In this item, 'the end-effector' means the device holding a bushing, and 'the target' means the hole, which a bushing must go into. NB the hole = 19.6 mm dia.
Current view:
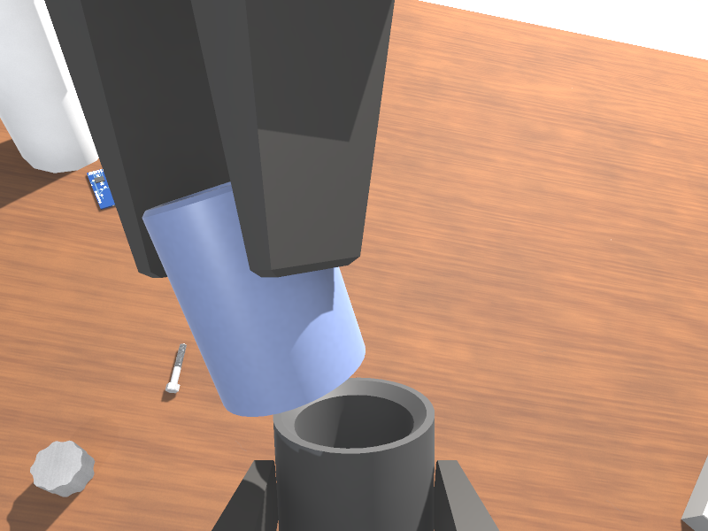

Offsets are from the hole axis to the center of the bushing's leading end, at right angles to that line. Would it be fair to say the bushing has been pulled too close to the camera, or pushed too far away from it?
pulled
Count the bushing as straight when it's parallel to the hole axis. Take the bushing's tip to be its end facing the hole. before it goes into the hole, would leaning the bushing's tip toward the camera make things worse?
no
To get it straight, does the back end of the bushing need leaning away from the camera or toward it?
Away from the camera
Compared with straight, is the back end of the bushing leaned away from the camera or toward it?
Toward the camera
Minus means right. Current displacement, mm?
8 mm
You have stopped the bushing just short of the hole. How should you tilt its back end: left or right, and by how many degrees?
Right, 16°
